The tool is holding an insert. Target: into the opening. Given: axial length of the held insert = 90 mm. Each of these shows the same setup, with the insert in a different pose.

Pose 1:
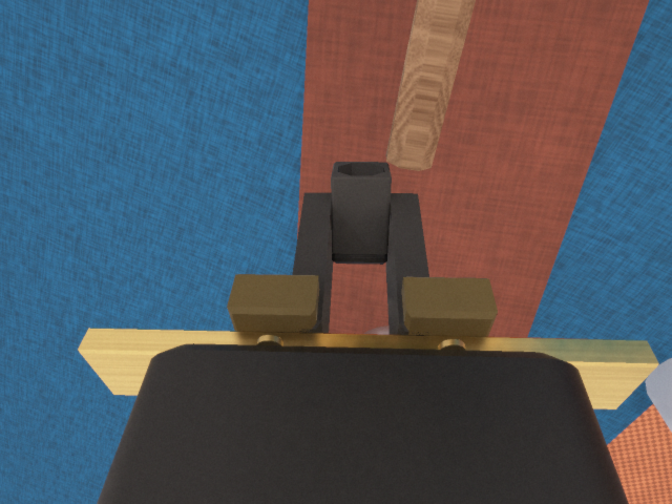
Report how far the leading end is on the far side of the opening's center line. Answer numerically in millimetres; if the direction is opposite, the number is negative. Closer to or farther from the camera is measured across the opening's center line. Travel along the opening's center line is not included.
4.4
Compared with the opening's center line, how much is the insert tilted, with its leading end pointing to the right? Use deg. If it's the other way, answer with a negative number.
-9
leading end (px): [408, 160]

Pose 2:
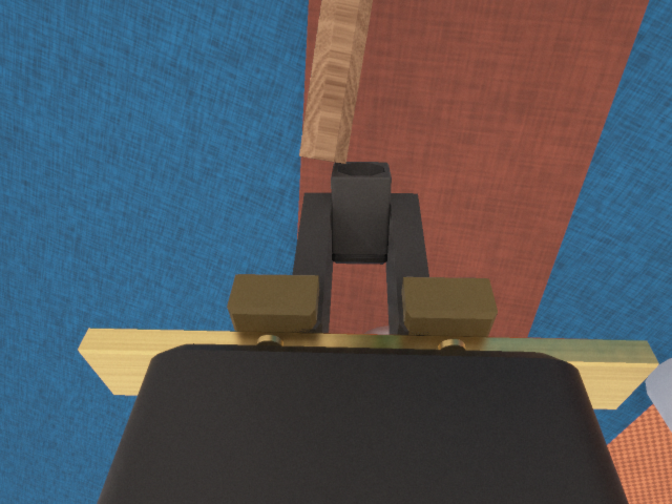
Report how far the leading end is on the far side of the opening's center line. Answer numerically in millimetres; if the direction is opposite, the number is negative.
-0.6
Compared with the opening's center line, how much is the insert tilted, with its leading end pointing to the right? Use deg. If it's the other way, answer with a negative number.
-10
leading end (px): [322, 159]

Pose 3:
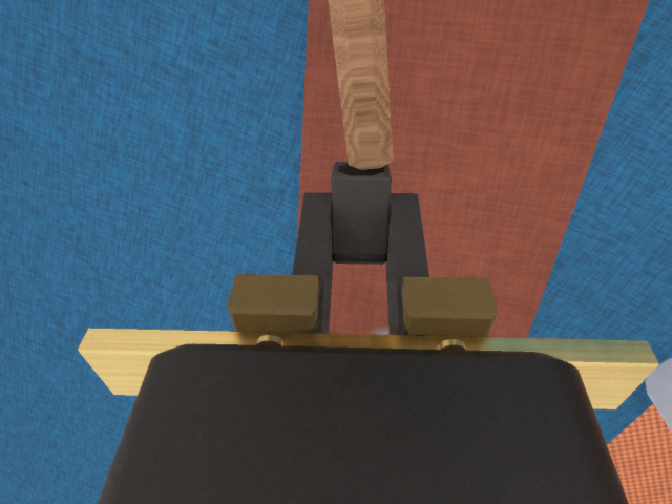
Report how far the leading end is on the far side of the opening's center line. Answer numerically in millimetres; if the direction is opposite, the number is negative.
4.7
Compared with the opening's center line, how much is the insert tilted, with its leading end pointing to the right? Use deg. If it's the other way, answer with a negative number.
6
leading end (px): [370, 158]

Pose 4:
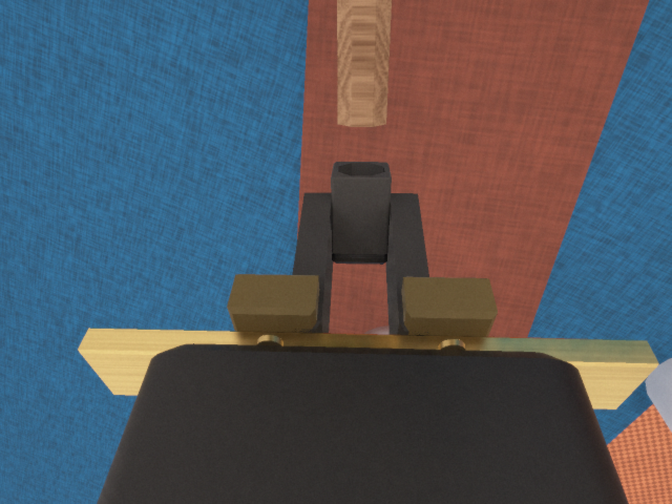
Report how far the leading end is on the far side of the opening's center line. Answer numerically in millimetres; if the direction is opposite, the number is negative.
0.0
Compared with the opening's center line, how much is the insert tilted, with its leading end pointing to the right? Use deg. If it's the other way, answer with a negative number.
0
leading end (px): [361, 122]

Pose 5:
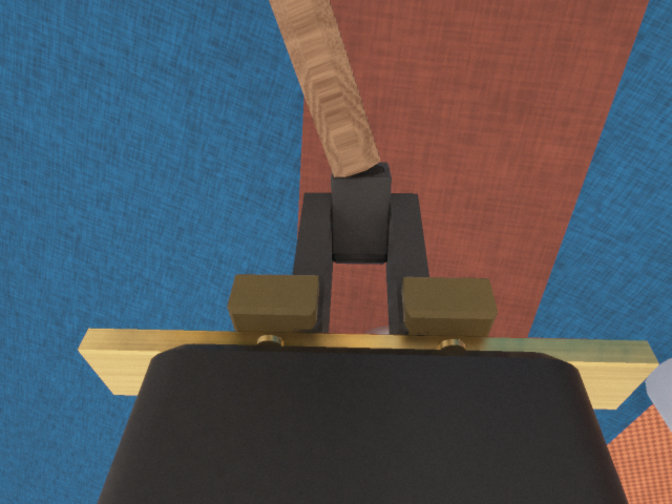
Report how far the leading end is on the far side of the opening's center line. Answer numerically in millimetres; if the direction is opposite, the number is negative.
-5.7
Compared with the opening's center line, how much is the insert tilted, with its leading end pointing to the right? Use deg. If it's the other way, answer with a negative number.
19
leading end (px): [357, 166]

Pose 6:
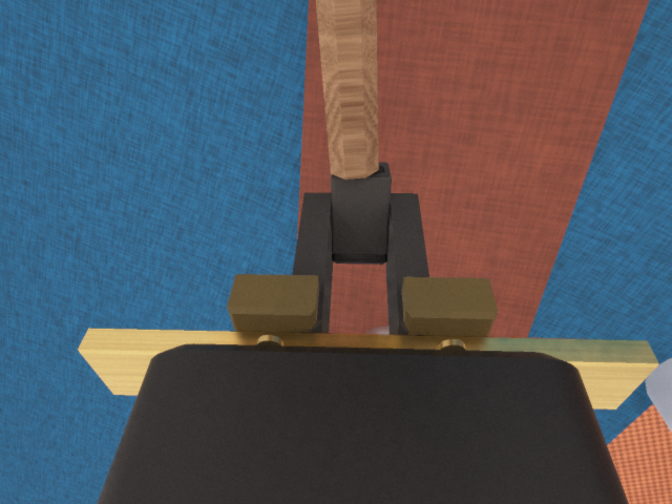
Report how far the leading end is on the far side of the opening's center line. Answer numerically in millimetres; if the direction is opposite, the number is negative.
-4.4
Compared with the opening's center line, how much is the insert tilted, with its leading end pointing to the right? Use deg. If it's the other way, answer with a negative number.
3
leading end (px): [353, 167]

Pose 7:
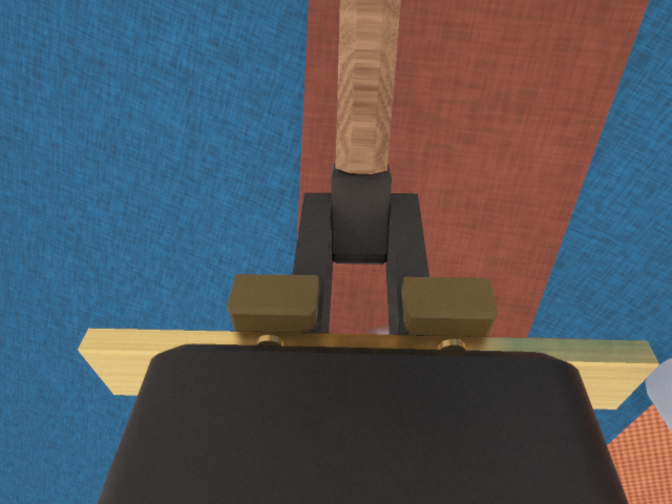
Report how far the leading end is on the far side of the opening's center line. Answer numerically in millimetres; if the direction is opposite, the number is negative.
-11.6
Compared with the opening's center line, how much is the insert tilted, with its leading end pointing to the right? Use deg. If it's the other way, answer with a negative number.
-2
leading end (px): [361, 166]

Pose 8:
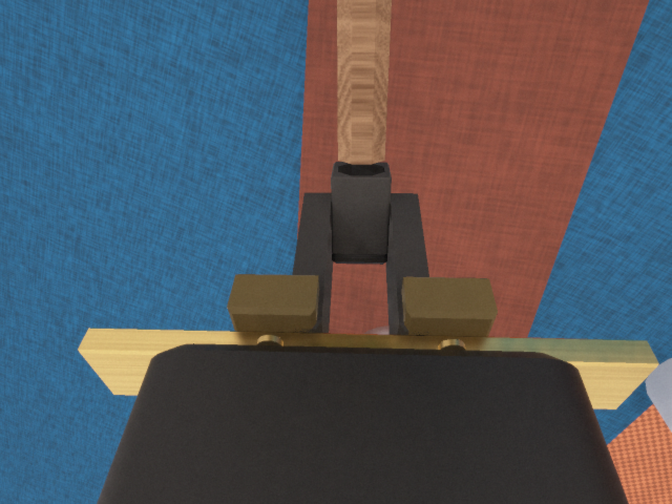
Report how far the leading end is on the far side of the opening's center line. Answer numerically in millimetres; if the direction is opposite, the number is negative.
0.0
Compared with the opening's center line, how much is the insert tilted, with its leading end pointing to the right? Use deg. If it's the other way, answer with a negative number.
0
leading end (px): [361, 157]
